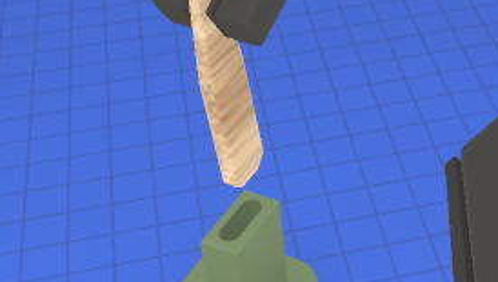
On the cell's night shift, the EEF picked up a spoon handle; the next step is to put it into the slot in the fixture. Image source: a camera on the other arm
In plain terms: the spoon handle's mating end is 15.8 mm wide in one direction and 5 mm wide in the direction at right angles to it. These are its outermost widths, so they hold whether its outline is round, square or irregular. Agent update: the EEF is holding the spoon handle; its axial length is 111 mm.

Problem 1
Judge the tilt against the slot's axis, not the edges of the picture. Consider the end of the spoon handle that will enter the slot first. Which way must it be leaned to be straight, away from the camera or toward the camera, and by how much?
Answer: Away from the camera, 3°

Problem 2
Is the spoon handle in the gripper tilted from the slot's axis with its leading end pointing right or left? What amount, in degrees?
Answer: 4° right

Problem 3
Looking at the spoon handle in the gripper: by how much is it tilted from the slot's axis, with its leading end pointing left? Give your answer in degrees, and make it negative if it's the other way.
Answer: -4

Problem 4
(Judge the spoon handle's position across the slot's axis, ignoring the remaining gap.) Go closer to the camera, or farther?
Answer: Closer.

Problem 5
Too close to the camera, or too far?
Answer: Too far.

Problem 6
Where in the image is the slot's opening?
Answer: x=240, y=220

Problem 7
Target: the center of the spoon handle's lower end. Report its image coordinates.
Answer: x=245, y=176

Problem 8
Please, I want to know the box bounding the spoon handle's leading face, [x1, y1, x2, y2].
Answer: [234, 165, 257, 187]

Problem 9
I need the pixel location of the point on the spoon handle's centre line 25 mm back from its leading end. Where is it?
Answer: x=229, y=102

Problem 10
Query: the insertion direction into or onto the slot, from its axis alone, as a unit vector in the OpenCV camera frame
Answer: [0.00, 0.82, 0.57]

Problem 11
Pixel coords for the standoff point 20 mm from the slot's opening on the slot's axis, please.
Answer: x=233, y=165

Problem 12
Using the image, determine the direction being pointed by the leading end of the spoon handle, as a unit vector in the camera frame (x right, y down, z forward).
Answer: [0.08, 0.84, 0.54]

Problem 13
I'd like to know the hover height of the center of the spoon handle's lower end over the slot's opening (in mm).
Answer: 12.5

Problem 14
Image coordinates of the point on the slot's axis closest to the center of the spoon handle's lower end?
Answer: x=236, y=186

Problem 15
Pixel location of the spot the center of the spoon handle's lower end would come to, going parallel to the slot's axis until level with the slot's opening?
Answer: x=250, y=209
